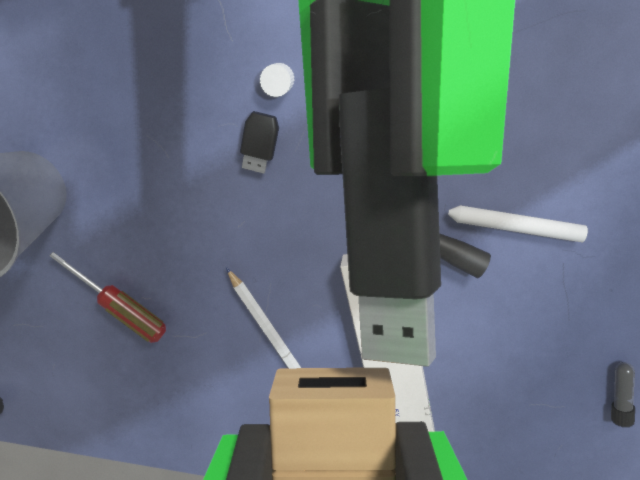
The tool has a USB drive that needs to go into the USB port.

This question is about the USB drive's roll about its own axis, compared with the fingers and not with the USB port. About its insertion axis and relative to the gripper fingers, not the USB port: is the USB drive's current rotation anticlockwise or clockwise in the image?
anticlockwise
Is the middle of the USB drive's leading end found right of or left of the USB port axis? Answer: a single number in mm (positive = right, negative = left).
12
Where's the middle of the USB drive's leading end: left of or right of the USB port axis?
Right
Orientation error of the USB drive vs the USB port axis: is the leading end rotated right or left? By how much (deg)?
2° right
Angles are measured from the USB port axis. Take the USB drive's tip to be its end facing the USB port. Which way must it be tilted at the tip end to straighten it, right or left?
left
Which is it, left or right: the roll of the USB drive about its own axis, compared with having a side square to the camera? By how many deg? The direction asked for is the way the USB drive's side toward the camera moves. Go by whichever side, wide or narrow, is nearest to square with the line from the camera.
20° left
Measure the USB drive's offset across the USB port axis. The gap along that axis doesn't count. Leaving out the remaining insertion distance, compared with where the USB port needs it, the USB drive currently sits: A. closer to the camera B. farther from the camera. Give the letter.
A
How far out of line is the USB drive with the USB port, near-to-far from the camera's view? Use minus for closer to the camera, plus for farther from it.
-4 mm
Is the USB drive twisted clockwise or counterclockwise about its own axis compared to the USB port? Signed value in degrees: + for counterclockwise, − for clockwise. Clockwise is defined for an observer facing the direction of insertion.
-25
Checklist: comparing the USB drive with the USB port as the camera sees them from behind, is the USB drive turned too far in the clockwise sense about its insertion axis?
Yes
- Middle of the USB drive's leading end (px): [398, 359]
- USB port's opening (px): [332, 382]
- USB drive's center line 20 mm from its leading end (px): [393, 244]
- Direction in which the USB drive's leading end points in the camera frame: [0.07, 0.99, 0.14]
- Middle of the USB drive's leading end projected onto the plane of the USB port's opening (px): [398, 391]
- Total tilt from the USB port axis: 2°
